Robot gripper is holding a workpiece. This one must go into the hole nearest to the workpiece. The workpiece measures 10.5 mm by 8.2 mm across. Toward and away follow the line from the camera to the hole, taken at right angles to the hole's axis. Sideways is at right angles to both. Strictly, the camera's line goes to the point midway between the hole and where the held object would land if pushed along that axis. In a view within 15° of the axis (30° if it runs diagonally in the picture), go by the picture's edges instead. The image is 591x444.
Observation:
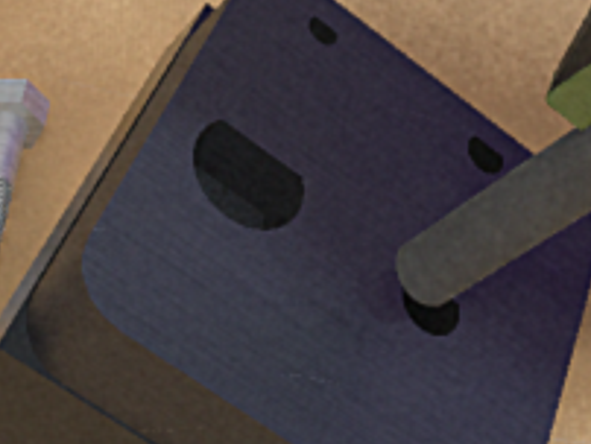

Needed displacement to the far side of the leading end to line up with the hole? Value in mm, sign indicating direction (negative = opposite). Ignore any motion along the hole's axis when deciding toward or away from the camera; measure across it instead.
+9
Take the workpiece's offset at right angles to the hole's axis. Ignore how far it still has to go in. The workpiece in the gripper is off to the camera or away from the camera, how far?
To the camera, 9 mm.
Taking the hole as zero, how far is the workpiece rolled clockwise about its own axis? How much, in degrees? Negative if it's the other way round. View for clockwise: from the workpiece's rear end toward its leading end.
0
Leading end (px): (424, 273)
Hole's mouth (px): (431, 303)
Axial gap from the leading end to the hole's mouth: 11 mm
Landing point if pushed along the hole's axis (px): (381, 304)
